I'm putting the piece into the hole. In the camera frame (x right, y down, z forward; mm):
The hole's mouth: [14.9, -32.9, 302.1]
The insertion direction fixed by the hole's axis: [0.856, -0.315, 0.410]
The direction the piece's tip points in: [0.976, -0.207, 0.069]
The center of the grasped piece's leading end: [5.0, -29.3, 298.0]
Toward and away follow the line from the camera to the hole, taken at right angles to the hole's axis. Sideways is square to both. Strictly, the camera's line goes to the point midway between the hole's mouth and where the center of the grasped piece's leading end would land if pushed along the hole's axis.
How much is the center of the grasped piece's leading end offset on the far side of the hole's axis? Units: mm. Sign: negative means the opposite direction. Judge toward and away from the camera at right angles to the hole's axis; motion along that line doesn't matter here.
+0.6
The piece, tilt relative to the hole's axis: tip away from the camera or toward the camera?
Toward
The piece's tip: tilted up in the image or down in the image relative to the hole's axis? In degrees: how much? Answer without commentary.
Down, 6°
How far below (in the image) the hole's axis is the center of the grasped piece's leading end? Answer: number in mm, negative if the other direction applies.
0.0
